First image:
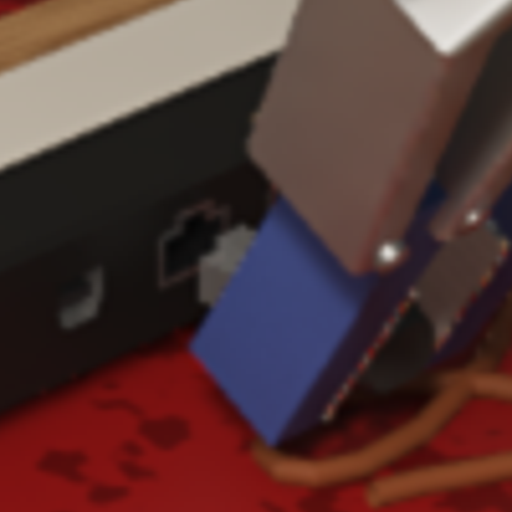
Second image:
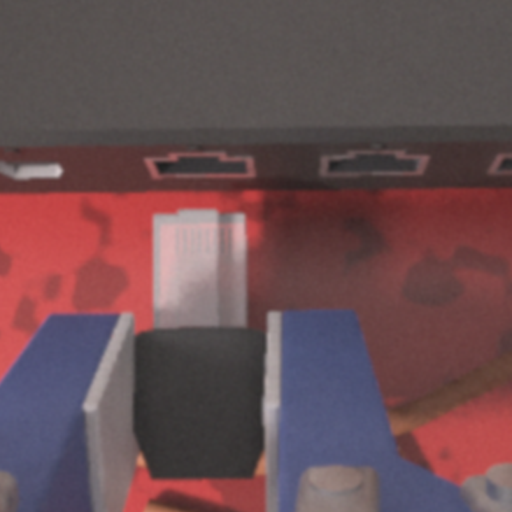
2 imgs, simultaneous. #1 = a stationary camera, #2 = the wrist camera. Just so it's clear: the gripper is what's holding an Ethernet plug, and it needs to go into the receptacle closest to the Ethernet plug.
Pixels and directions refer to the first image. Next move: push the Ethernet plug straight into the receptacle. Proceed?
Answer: Yes. It's lined up and straight, so push it straight in.
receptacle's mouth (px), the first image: (193, 247)
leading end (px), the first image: (227, 264)
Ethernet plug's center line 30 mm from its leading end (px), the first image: (383, 345)
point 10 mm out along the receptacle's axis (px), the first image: (243, 272)
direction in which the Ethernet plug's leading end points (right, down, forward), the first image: [-0.63, -0.41, 0.66]
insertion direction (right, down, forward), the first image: [-0.63, -0.40, 0.66]
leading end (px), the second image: (201, 218)
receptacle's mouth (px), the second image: (201, 167)
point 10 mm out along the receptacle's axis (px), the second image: (201, 242)
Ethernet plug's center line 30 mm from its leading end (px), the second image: (202, 450)
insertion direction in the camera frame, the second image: [-0.01, -0.99, 0.11]
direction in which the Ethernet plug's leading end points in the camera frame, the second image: [-0.01, -0.99, 0.11]
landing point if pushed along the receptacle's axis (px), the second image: (201, 167)
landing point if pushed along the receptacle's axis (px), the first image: (193, 247)
